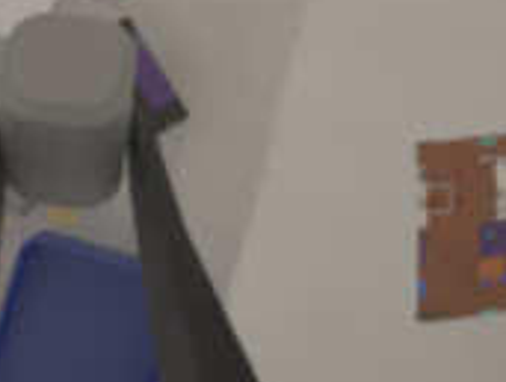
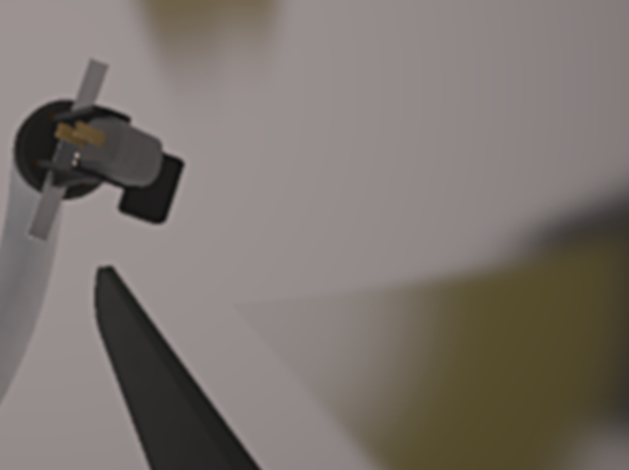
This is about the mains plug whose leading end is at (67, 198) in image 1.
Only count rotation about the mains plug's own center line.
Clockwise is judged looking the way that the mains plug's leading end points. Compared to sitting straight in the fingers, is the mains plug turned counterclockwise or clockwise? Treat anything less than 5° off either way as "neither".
clockwise
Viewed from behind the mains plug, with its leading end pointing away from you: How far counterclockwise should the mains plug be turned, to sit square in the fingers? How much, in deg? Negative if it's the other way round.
9.8
